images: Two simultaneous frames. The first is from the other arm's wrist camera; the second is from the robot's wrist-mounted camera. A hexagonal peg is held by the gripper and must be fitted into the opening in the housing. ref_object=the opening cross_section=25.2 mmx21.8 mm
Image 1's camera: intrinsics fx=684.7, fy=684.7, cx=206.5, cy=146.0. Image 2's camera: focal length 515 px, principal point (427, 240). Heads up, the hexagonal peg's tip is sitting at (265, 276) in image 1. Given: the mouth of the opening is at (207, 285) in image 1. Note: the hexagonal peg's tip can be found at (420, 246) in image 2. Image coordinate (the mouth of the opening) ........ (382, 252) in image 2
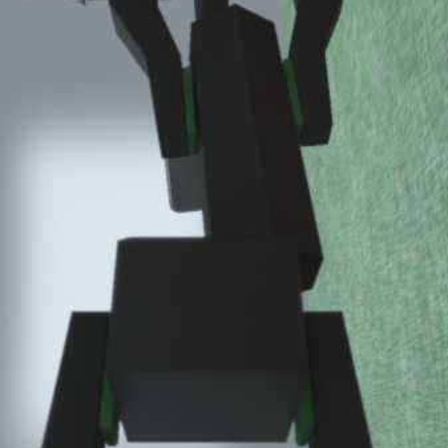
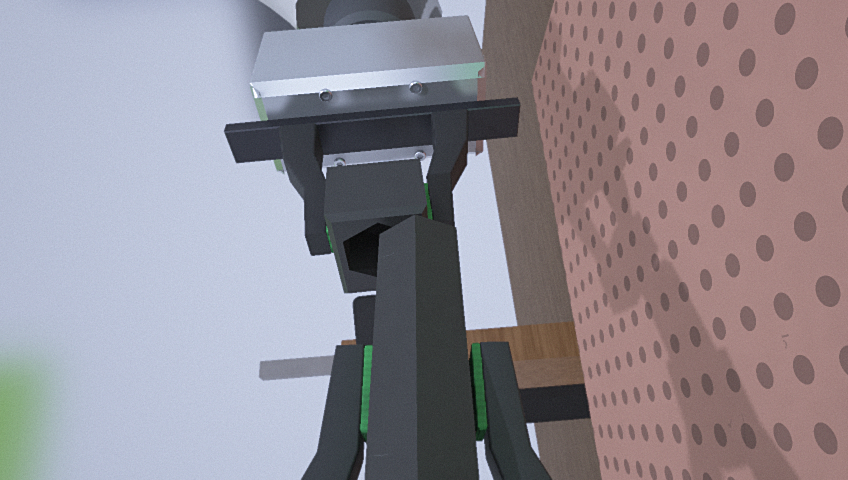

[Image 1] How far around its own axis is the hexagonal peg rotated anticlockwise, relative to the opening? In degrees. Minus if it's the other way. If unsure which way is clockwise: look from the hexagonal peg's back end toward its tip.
4

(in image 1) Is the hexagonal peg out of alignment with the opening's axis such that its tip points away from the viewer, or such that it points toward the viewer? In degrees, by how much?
1 deg toward

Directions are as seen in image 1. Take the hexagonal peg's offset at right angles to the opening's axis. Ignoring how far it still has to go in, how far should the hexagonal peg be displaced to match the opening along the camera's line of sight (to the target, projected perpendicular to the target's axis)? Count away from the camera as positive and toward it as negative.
-7.3 mm

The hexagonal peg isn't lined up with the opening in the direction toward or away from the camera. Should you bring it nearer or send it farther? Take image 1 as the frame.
Nearer
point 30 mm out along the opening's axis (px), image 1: (207, 157)
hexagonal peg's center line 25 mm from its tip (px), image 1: (250, 176)
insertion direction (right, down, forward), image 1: [0.00, 0.78, -0.62]
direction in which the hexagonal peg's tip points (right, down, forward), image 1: [0.08, 0.77, -0.63]
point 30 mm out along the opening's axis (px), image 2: (386, 336)
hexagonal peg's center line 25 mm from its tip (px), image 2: (421, 317)
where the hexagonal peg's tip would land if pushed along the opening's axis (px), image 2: (418, 233)
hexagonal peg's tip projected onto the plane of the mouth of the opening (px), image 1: (266, 301)

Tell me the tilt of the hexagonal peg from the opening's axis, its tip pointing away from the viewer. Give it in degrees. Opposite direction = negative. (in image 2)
1

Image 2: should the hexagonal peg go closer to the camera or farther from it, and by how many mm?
farther from the camera, 6.9 mm
